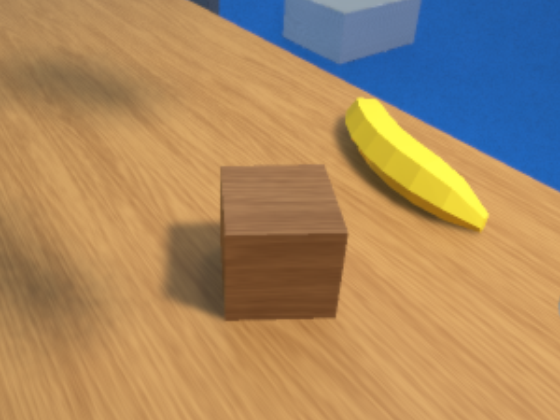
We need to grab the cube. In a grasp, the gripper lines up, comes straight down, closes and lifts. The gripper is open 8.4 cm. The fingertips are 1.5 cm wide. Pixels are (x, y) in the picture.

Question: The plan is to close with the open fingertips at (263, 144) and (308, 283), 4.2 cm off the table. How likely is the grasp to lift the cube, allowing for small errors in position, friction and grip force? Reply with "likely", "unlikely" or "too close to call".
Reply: too close to call
